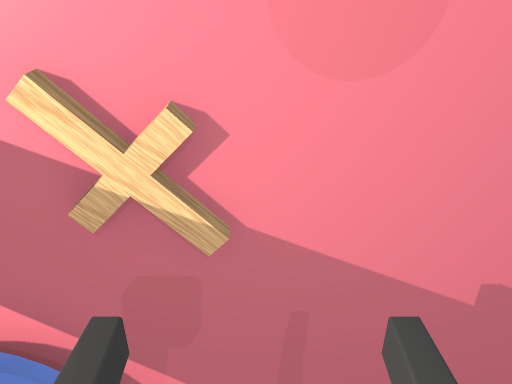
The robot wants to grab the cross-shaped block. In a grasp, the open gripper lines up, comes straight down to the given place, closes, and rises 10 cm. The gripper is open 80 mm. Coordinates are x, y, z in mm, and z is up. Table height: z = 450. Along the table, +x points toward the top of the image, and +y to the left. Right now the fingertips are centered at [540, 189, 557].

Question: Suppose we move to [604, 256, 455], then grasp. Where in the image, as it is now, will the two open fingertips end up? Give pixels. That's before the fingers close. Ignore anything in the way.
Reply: [17, 59] and [195, 59]

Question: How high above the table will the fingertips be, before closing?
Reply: 5 mm

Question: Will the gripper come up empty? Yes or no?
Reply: Yes

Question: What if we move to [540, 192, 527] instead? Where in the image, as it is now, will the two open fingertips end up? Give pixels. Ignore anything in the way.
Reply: [141, 275] and [356, 275]

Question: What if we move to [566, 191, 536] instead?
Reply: [128, 231] and [374, 230]
